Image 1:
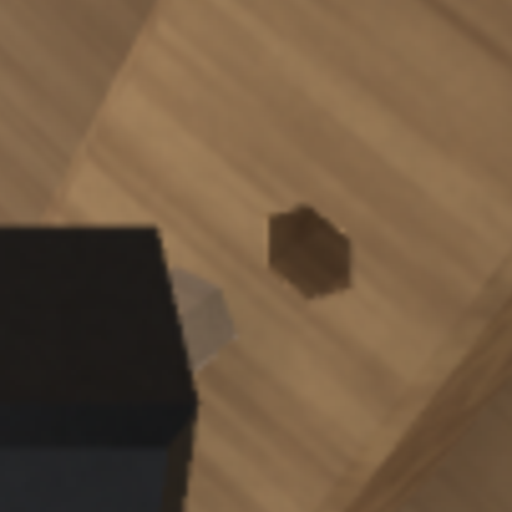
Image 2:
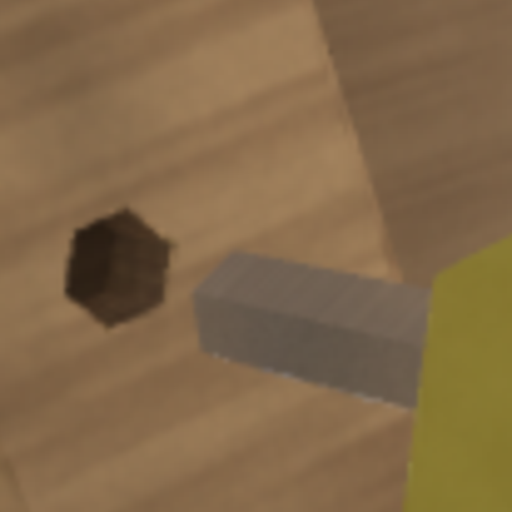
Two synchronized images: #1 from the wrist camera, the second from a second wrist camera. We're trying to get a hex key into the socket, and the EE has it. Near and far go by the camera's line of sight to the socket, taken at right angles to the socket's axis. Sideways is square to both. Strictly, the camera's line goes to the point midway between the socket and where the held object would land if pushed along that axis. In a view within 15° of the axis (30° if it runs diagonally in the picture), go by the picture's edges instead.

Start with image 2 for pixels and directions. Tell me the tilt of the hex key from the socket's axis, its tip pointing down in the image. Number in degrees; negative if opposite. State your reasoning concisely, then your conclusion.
Tip at x=240, y=308
10 mm back along its center line: x=352, y=335
If it were straight, that would be at x=352, y=335
The difference has a component of 0.0 px up in the image
At about 24.24 px/mm, that's 0.0 / 24.24 = 0.0 mm
Its tail end leans asin(0.0 / 10) = 0° that way
Answer: 0
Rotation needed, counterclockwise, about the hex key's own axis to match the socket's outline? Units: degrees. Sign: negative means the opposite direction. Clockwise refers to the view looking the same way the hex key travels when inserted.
-20
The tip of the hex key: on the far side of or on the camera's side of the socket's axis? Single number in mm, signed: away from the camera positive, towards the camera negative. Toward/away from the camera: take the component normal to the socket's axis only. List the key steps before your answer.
Image 2: tip at x=240, y=308, socket at x=120, y=269
Image 1: tip at x=195, y=311, socket at x=306, y=254
Let g be the gap along the axis, d the offset away from image 2's camera, and s the offset downward in image 2
s ≈ 0.5 mm
In image 2 it looks 5.4 mm out along the axis: 0.43 g + 0.9 d = 5.4
In image 1 it looks 6.0 mm out along the axis: 0.68 g - 0.26 d - 0.68 s = 6.0
Solving: g = 9.8 mm, d = 1.3 mm
Answer: +1.3
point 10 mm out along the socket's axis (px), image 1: x=196, y=337
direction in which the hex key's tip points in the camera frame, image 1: [0.71, -0.44, 0.54]
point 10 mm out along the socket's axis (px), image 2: x=218, y=291
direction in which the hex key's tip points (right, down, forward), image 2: [-0.59, -0.14, 0.80]
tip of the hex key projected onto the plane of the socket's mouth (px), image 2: x=143, y=285
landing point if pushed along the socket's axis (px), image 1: x=305, y=230
